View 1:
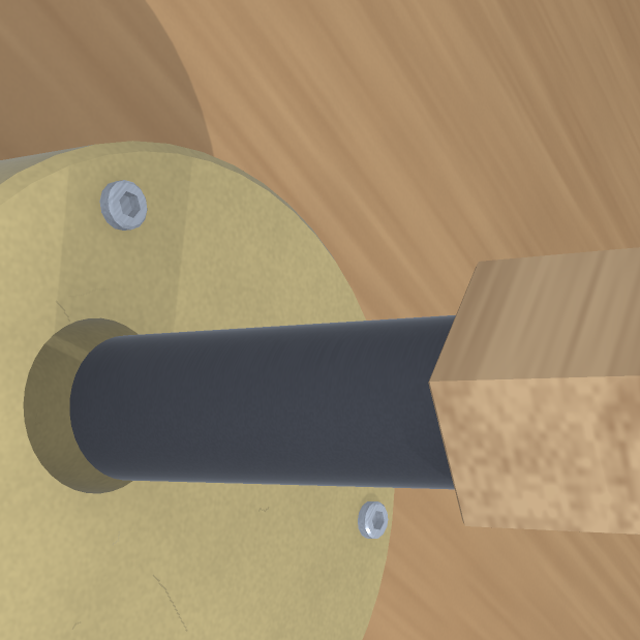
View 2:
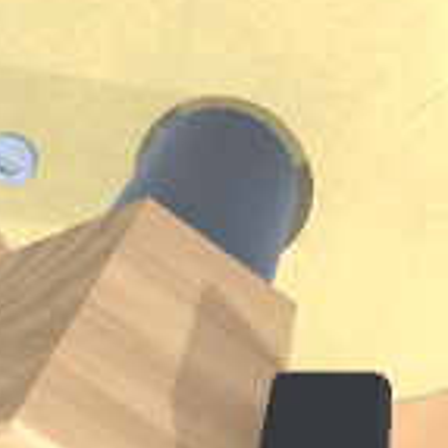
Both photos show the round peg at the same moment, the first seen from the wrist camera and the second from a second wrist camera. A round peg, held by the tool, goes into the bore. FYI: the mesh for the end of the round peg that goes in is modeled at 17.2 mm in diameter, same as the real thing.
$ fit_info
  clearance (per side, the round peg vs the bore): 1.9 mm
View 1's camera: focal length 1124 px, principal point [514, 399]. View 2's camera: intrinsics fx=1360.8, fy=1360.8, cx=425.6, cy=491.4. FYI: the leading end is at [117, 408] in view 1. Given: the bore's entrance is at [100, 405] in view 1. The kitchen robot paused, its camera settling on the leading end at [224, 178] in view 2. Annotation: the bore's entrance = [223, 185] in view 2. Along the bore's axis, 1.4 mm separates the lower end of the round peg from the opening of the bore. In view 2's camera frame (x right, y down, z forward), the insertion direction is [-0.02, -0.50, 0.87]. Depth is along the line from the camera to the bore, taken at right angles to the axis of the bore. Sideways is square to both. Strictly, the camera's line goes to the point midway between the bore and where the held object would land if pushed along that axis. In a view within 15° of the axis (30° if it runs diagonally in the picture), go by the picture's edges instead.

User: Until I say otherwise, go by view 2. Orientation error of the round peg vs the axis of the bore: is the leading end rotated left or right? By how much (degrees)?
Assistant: Right, 1°

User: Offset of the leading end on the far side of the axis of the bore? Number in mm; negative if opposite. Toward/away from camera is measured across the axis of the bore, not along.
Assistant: -1.3

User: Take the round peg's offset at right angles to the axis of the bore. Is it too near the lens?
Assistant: Yes

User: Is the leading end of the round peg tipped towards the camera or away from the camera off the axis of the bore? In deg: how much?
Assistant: Away, 1°

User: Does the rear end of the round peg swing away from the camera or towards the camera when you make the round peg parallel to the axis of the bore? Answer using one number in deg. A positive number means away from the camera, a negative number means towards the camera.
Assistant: +1
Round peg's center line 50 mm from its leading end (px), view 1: [476, 401]
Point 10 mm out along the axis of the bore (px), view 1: [159, 406]
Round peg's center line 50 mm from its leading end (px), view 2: [147, 346]
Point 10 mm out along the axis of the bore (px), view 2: [213, 213]
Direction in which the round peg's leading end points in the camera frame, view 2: [0.00, -0.48, 0.88]
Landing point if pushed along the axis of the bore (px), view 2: [225, 174]
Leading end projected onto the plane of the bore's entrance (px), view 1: [109, 408]

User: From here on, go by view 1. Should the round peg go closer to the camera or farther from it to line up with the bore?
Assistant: Closer
